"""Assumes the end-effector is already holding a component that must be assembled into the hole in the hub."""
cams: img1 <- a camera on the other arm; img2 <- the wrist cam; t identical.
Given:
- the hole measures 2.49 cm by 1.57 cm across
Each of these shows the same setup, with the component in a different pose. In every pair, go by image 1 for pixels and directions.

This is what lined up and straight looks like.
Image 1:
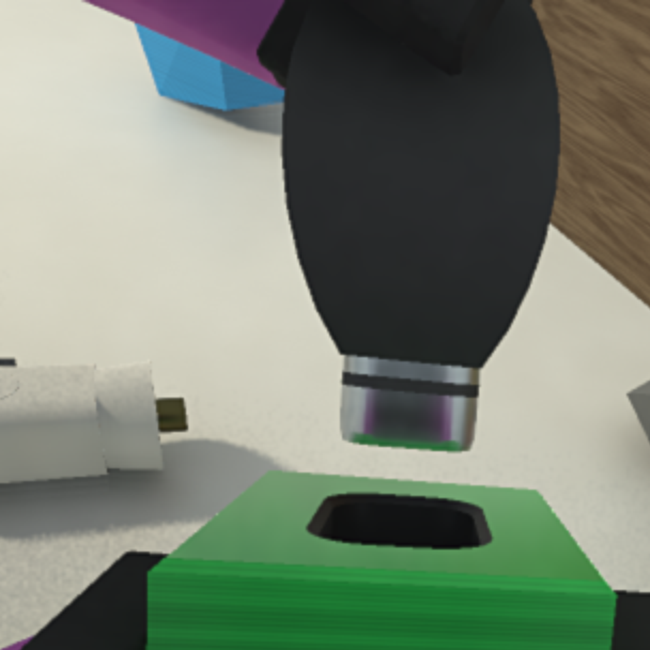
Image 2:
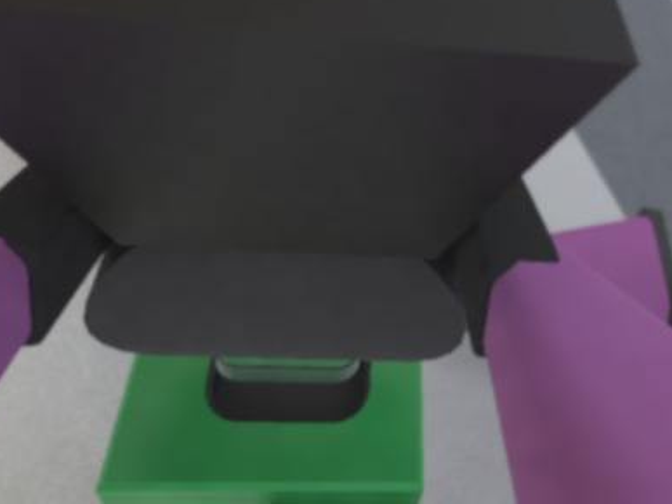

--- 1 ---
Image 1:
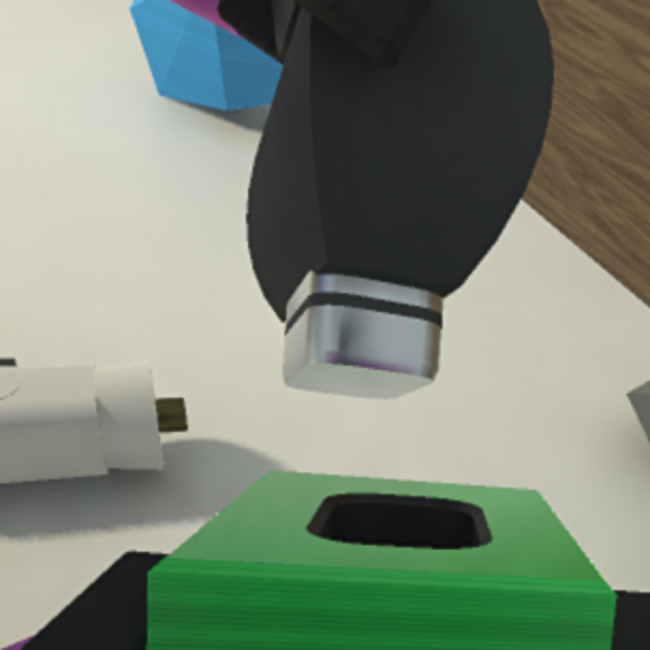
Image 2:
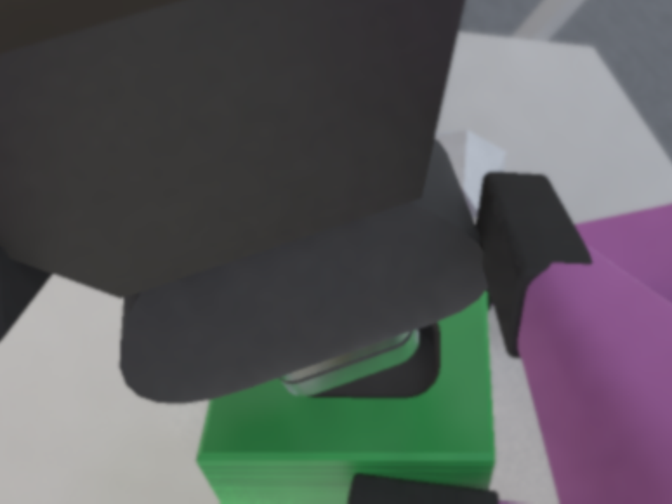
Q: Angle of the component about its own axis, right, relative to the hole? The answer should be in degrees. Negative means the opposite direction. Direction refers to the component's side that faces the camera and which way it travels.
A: 15.4
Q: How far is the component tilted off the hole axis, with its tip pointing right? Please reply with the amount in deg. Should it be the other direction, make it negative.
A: -0.5
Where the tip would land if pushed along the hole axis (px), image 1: (348, 510)
